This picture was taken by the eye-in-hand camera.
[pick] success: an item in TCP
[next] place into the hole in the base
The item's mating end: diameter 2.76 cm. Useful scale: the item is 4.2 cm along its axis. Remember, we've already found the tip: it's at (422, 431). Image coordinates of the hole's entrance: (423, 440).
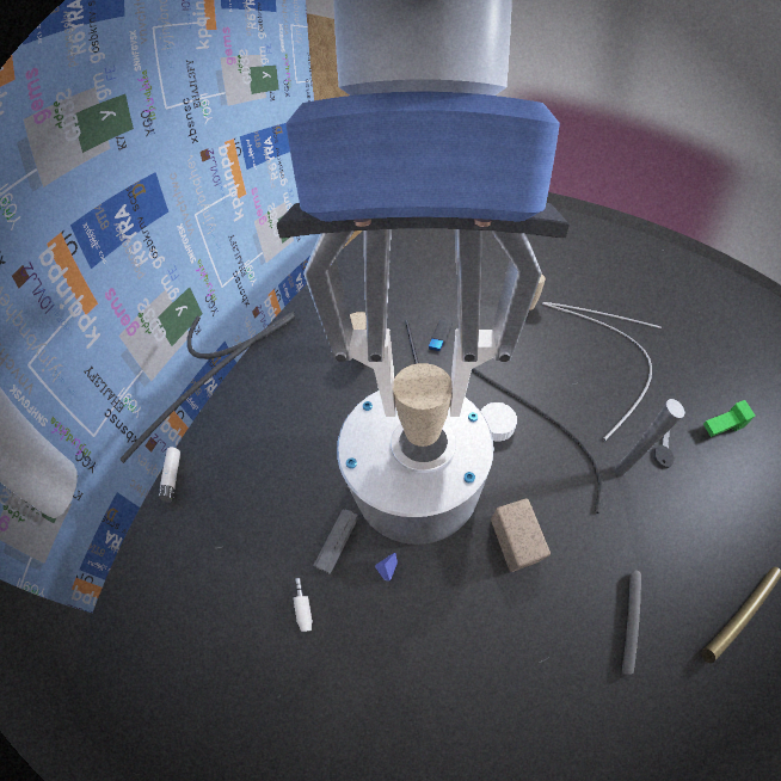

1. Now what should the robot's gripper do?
Move the item 6.6 mm closer to the camera. Then push it straight in.
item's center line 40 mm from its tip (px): (422, 388)
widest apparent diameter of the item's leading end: 35 px
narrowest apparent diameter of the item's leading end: 30 px
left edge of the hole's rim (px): (399, 441)
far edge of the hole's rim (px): (423, 420)
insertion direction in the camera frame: [0.01, 0.62, 0.78]
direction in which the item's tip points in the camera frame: [0.00, 0.61, 0.80]
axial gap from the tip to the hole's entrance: 0.4 mm
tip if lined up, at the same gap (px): (423, 440)
